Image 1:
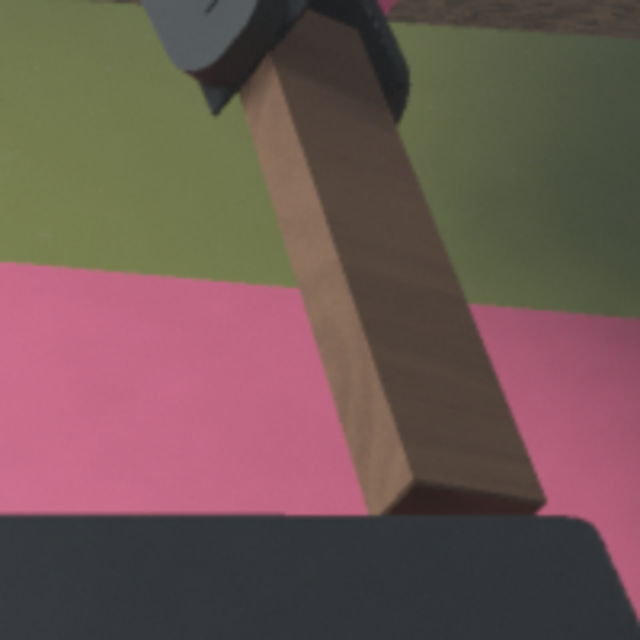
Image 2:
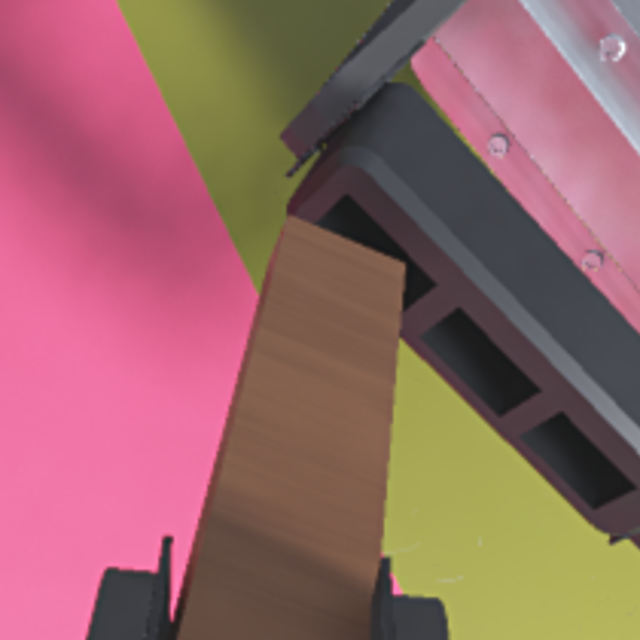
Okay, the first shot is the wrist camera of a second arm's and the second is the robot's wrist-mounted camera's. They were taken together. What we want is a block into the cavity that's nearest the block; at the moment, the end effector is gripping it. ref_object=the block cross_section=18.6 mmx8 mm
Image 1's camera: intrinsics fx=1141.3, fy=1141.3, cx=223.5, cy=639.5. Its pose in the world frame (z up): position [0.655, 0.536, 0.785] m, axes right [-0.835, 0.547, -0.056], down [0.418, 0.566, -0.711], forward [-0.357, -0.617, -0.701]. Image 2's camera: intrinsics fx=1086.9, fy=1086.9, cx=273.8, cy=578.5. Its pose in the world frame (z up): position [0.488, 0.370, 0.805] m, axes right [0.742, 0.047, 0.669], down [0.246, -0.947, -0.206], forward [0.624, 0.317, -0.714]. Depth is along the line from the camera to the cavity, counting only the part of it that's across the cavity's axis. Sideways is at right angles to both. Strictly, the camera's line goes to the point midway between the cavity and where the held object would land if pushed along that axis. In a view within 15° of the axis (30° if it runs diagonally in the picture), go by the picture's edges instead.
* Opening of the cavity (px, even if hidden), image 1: (433, 583)
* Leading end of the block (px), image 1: (461, 515)
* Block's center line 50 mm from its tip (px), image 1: (350, 203)
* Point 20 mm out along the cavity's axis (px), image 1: (395, 457)
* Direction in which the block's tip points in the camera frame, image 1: [0.19, 0.86, -0.48]
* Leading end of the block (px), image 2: (336, 261)
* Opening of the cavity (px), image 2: (373, 256)
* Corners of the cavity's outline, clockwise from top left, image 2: (308, 228), (347, 192), (438, 284), (397, 316)
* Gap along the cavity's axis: 9 mm
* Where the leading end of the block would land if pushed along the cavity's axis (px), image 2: (354, 230)
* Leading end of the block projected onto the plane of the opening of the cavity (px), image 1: (482, 576)
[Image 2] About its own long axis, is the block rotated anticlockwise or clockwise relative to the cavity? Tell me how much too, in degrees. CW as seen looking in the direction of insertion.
Anticlockwise, 20 degrees
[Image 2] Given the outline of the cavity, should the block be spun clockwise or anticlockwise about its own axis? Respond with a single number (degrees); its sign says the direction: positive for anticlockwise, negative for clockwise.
-20
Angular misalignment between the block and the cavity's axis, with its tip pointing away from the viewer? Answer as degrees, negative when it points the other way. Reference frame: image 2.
+9
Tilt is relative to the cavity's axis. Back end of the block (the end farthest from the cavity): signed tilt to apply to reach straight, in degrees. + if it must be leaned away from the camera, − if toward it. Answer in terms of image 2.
9°
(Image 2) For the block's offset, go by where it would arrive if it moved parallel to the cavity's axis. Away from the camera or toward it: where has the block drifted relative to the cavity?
Toward it
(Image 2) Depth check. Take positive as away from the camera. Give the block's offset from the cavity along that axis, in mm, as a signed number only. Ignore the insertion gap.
-2
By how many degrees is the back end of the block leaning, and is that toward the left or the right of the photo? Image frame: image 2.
9°, toward the right.
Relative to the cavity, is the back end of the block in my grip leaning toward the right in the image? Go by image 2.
Yes
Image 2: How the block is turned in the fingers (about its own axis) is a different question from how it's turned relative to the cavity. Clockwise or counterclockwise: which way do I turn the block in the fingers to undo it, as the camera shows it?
counterclockwise
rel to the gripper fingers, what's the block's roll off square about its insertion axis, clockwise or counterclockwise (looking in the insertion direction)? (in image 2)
clockwise
